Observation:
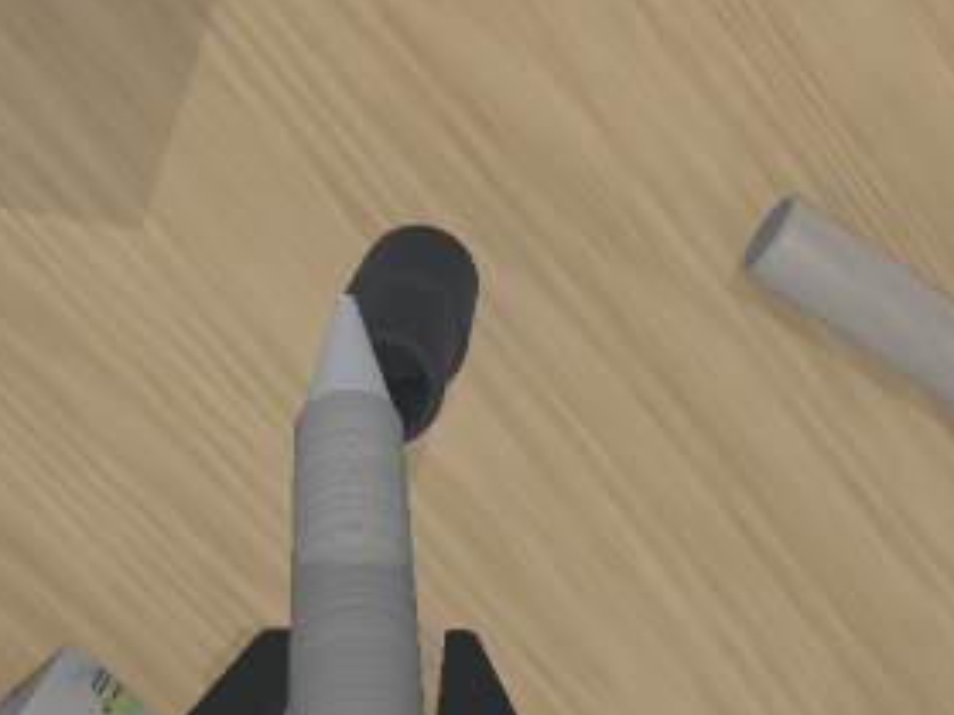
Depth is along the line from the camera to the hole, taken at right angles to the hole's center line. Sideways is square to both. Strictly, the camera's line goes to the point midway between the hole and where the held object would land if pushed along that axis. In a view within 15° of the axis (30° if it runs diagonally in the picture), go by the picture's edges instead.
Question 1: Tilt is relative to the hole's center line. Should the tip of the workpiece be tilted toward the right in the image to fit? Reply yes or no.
yes
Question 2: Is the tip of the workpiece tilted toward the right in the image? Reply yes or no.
no
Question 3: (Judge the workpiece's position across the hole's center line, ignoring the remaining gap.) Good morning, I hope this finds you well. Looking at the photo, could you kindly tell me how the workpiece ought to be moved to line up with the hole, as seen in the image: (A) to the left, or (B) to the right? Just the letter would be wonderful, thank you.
B
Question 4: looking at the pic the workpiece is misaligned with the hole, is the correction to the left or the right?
to the right
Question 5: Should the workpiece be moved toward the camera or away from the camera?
away from the camera
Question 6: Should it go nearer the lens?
No
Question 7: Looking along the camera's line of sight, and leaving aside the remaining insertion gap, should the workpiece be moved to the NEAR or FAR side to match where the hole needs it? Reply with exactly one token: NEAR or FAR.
FAR
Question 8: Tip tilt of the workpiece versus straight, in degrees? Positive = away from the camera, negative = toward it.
-15°
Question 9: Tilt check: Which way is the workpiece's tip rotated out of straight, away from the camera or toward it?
The tip is rotated 15° toward the camera.
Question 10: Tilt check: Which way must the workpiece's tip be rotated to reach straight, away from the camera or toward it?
The tip must be rotated 15° away from the camera.
